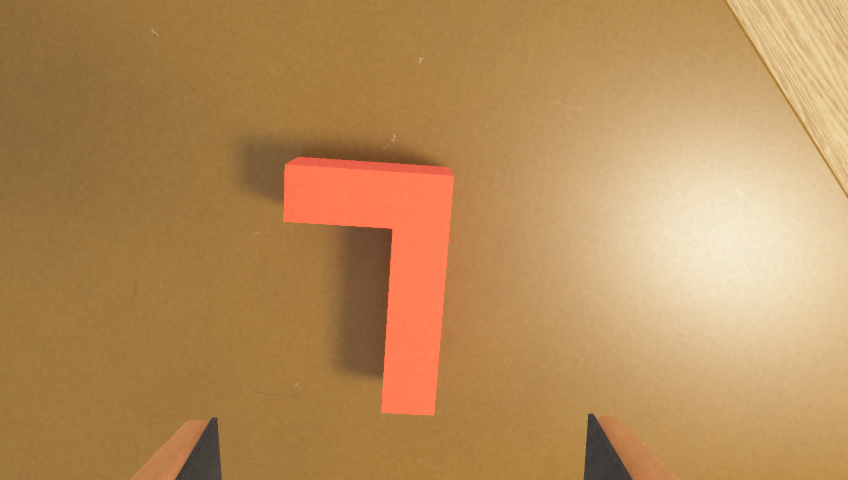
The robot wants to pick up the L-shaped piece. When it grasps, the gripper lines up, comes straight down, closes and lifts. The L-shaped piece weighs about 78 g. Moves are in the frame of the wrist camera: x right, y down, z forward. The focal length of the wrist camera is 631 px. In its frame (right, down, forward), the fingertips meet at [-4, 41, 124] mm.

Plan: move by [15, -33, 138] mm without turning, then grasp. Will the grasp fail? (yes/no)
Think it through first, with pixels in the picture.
Open fingertips: [363, 260] and [536, 259]
Their height above the table: 8 mm
Way in: clear.
The fingers overlap it by 22 mm from their tips.
Width at the pads: 21 mm
Once gripped, the pads press on it head-on.
Weight: about 78 g
Center of mass: [394, 260], 9 mm horizontally from the middle of where it's gripped
The pads can hold that.
Answer: no
